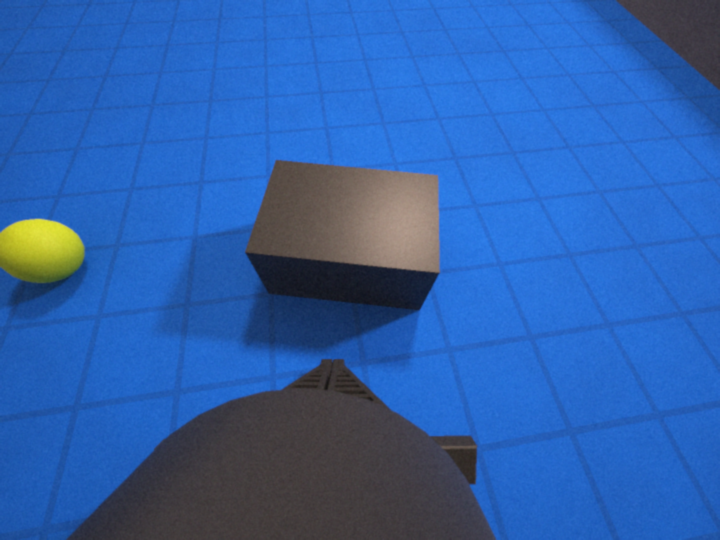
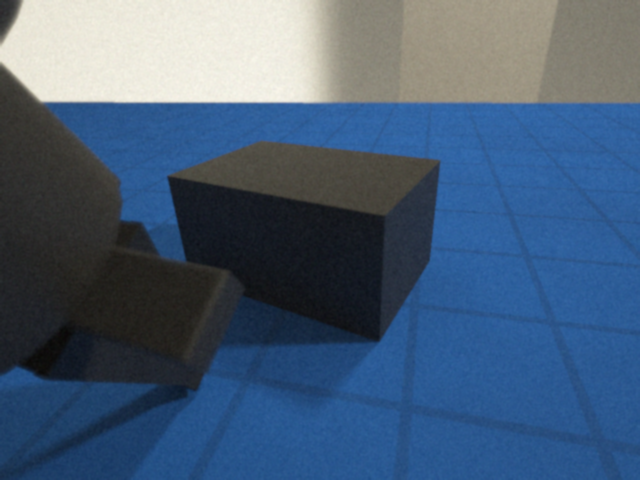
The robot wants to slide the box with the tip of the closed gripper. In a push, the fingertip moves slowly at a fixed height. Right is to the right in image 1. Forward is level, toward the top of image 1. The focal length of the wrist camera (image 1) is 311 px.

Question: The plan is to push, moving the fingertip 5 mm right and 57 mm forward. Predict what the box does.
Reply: It slides along with almost no turn.

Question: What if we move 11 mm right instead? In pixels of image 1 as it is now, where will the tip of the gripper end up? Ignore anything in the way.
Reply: (353, 372)
